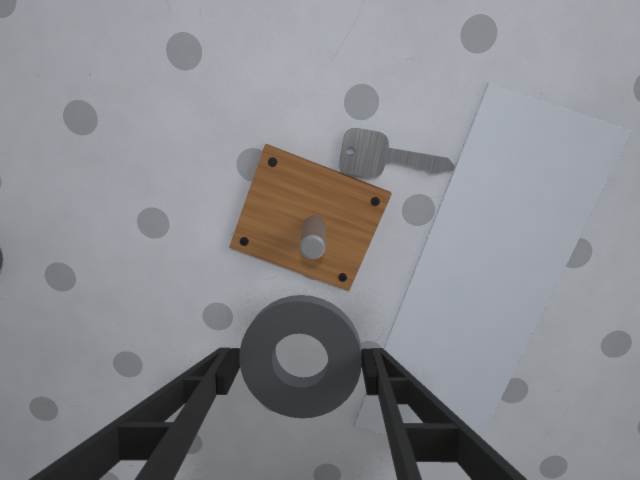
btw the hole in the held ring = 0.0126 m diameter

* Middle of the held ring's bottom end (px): [302, 351]
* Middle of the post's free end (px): [312, 248]
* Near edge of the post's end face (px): [313, 238]
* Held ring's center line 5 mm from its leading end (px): [300, 360]
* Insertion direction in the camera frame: [0.01, -0.30, 0.95]
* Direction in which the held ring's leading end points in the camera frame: [0.08, -0.15, 0.99]
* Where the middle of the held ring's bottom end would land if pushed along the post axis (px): [312, 246]
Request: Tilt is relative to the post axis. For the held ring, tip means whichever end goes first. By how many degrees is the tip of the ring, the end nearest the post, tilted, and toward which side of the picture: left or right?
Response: 4° to the right
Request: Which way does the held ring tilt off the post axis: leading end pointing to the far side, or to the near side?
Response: Far side
